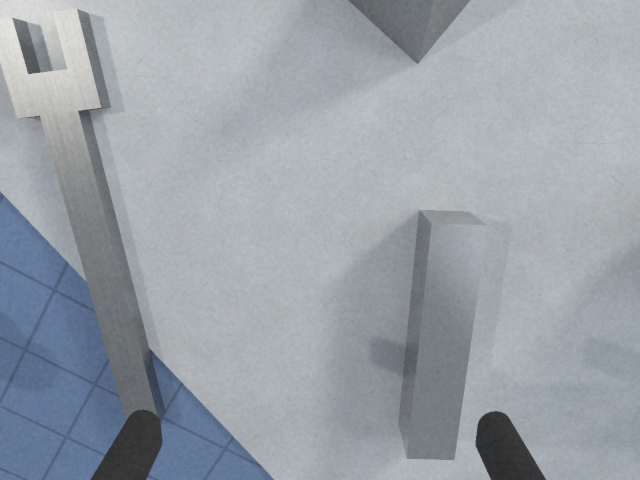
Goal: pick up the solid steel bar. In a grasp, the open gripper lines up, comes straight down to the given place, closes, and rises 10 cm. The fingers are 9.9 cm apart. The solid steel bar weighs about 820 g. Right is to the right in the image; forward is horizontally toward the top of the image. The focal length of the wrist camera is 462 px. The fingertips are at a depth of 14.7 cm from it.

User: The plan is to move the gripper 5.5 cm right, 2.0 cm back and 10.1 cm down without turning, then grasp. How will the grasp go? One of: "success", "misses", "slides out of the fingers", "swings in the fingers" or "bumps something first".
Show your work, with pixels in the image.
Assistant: Open fingertips: [328, 333] and [512, 334]
Their height above the table: 1.6 cm
Way in: clear.
The fingers overlap it by 1.4 cm from their tips.
Width at the pads: 2.6 cm
Once gripped, the pads press on it head-on.
Weight: about 820 g
Center of mass: [437, 337], 0.3 cm horizontally from the middle of where it's gripped
The pads can hold that.
Answer: success

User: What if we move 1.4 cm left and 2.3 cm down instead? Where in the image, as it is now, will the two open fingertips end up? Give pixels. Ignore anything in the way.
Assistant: [146, 385] and [416, 386]
